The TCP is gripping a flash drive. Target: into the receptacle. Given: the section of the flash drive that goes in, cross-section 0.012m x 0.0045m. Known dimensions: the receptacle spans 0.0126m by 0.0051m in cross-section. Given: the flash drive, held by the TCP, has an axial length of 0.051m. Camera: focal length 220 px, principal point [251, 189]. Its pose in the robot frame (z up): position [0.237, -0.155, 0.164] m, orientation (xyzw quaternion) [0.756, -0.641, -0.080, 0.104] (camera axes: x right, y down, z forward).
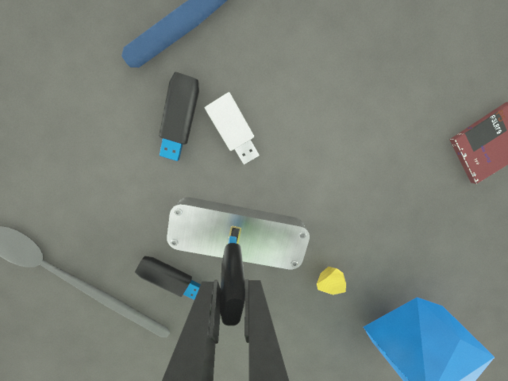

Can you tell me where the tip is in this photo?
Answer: [231, 244]
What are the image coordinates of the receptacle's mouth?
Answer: [234, 236]
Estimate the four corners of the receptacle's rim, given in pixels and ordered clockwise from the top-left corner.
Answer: [232, 227], [239, 228], [236, 245], [228, 244]
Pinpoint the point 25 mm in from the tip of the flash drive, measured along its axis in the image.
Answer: [231, 270]
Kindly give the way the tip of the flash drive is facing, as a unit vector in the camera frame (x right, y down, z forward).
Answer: [-0.10, -0.30, 0.95]
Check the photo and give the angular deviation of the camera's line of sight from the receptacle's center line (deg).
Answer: 27
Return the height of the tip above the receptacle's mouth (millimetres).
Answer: 9.7
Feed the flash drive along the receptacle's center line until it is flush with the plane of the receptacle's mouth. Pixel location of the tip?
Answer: [232, 237]
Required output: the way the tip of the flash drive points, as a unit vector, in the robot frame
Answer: [0.03, 0.10, -0.99]
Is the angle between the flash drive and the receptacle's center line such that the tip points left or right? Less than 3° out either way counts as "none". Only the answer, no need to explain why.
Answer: left
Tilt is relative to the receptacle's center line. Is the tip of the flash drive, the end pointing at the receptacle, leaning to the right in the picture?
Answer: No
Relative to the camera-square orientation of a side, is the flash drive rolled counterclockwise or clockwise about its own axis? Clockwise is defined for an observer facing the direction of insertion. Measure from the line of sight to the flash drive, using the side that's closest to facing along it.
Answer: clockwise
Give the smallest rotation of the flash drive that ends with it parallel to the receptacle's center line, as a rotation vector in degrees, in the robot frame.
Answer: [-6, 2, 0]
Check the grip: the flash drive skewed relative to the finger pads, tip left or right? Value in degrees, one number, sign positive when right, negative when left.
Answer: -6
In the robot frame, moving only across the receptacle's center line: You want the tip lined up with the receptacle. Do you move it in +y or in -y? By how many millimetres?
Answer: 1.3 mm -y
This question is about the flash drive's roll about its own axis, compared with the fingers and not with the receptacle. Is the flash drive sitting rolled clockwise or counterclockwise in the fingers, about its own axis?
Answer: clockwise
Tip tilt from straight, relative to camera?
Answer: 2° toward the camera.
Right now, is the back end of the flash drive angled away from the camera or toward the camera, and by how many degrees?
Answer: Away from the camera, 2 degrees
